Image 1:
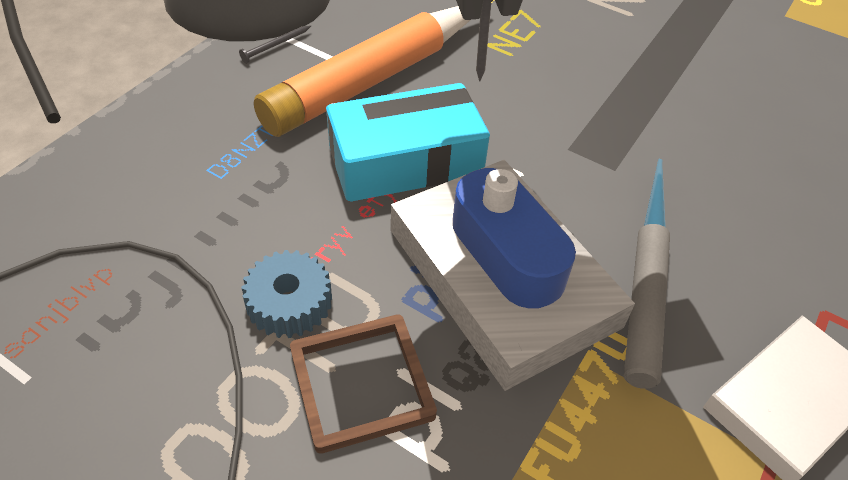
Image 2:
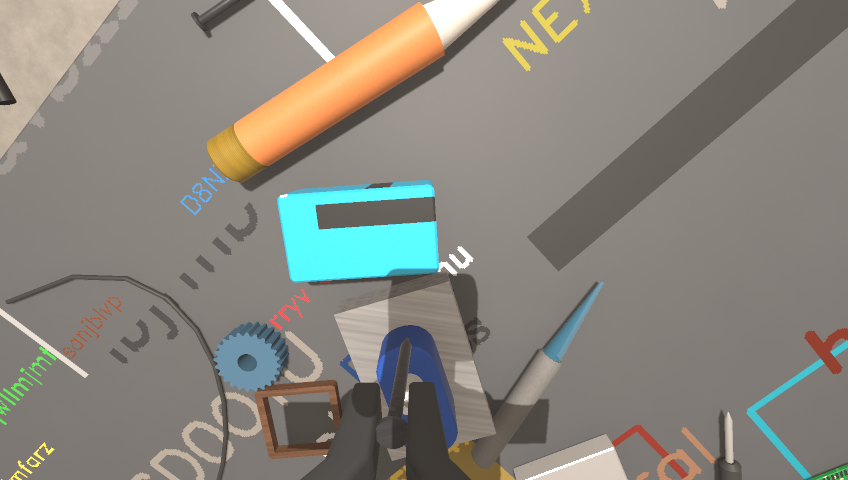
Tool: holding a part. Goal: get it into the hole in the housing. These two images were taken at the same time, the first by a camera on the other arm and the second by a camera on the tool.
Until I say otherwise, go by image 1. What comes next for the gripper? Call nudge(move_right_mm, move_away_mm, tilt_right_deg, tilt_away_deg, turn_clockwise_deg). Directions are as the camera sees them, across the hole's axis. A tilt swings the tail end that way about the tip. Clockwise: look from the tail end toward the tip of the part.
nudge(11.2, -28.8, 2, 1, 0)

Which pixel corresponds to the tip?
(479, 81)

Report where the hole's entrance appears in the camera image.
(502, 179)

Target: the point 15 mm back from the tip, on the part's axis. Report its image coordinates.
(483, 40)

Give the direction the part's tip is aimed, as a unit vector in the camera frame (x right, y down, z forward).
[-0.01, 0.63, 0.78]

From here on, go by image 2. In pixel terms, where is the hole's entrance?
(408, 403)

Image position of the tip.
(407, 338)

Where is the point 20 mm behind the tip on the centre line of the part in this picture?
(400, 382)

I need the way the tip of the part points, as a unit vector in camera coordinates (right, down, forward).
[0.04, -0.24, 0.97]

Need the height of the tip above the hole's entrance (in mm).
12.8

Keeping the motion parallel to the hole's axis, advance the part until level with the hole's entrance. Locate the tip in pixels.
(409, 317)

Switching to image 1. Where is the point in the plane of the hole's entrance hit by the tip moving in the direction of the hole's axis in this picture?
(475, 112)
